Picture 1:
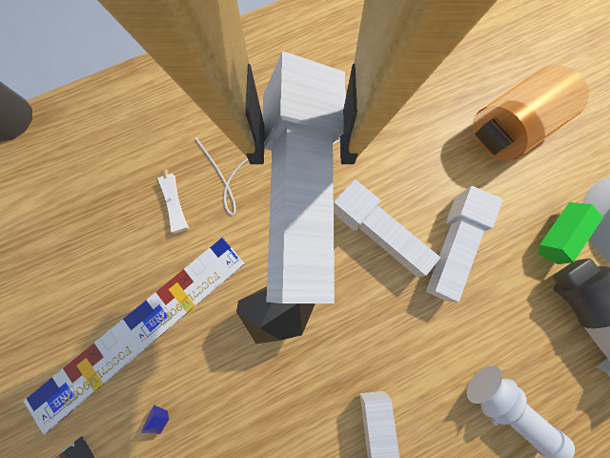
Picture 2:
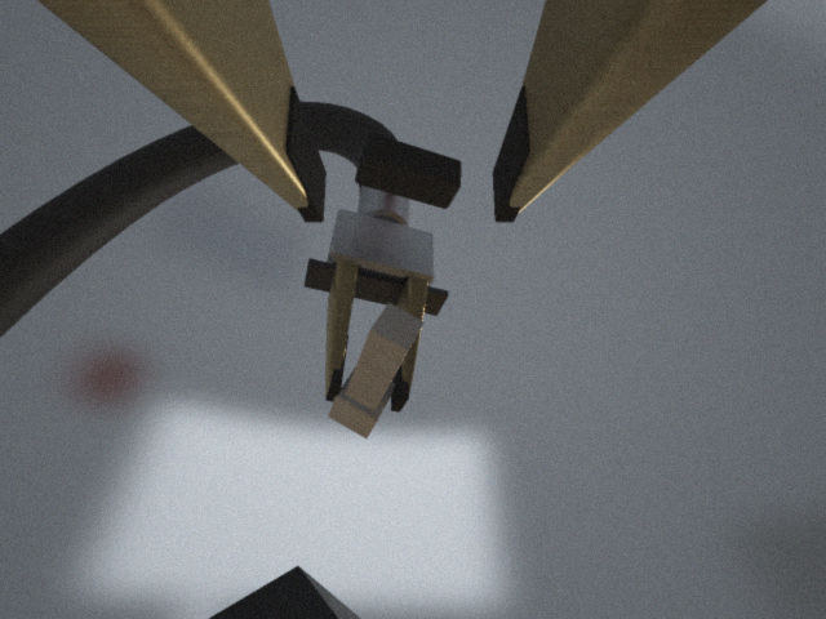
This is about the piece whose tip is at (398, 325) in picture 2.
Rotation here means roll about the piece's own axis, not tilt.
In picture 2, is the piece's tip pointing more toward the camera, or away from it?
toward

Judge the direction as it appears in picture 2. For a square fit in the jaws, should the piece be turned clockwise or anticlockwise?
anticlockwise

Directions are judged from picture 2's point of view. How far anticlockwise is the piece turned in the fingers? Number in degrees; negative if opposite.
-23
